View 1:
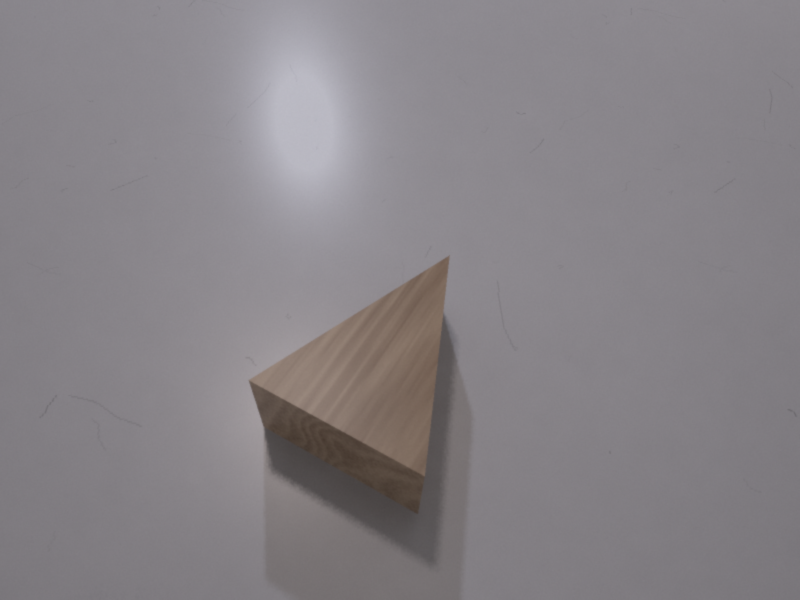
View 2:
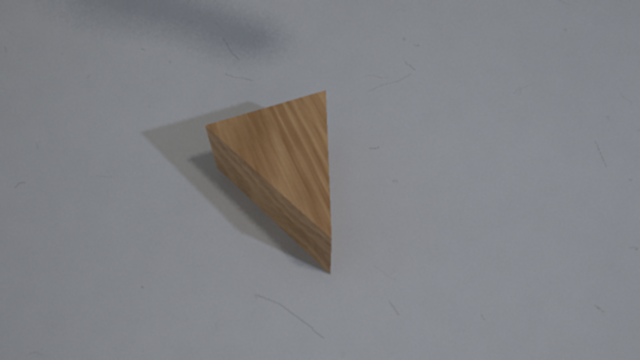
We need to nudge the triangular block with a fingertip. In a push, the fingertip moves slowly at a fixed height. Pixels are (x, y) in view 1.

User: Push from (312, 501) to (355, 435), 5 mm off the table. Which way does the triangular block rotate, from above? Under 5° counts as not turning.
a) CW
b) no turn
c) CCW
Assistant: b
